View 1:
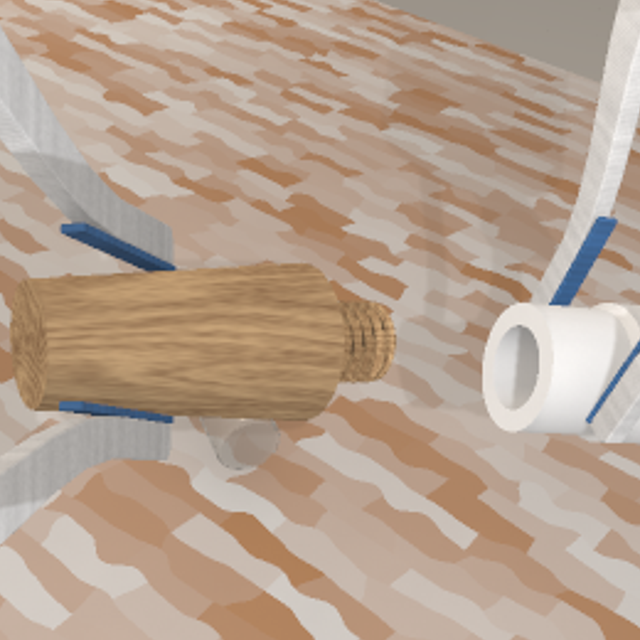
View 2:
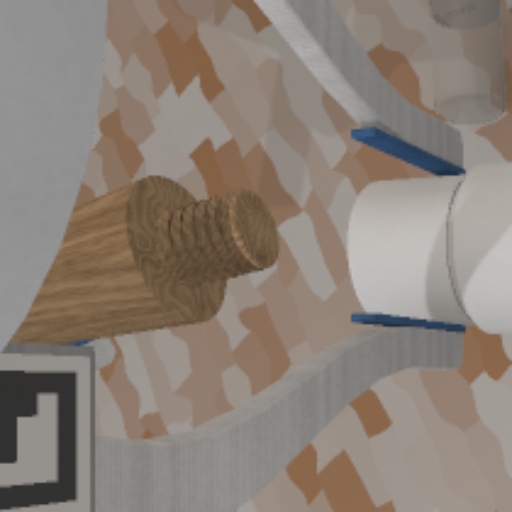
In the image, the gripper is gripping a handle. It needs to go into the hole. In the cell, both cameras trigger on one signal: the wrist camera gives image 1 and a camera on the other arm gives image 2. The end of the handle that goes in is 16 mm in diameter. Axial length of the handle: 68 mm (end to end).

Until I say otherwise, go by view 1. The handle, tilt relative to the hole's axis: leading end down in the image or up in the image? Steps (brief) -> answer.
Leading end at (373, 342)
50 mm back along its center line: (135, 344)
If it were straight, that would be at (117, 324)
The difference has a component of 18.8 px down in the image
At about 5.82 px/mm, that's 18.8 / 5.82 = 3.2 mm
Its tail end leans asin(3.2 / 50) = 4° that way, so its leading end points up in the image
Answer: Up

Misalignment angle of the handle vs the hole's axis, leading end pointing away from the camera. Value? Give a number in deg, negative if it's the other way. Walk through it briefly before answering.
If it were straight, the handle would be seen about 66° from end-on
It's seen about 53° from end-on
Its tail end leans 66 - 53 = 13° towards the camera, so its leading end points away from the camera
Answer: 13

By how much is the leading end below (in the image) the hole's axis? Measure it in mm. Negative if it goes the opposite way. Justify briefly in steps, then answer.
Leading end at (373, 342), hole at (515, 367)
Gap along the axis ≈ 29.1 mm
Pushed straight in, it lands at (501, 351)
Its miss has a component of 15.4 px up in the image
Scale that way ≈ 4.94 px/mm
Offset = 15.4 / 4.94 = 3.1 mm
Answer: -3.1

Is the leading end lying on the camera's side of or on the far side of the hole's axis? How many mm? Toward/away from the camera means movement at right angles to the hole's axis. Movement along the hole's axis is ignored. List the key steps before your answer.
View 1: leading end at (373, 342), hole at (515, 367)
View 2: leading end at (257, 228), hole at (387, 254)
Let g be the gap along the axis, d the offset away from view 1's camera, and s the offset downward in view 1
s ≈ -3.1 mm
In view 1 it looks 27.7 mm out along the axis: 0.85 g + 0.53 d + 0.01 s = 27.7
In view 2 it looks 23.9 mm out along the axis: 0.86 g - 0.39 d - 0.31 s = 23.9
Solving: g = 29.2 mm, d = 5.5 mm
Answer: Far side, 5.5 mm
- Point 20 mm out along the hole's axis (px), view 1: (426, 362)
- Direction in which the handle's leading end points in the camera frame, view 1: [0.85, -0.09, 0.52]
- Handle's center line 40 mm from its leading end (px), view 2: (81, 276)
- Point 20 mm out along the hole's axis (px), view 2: (293, 258)
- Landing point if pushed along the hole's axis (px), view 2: (392, 220)
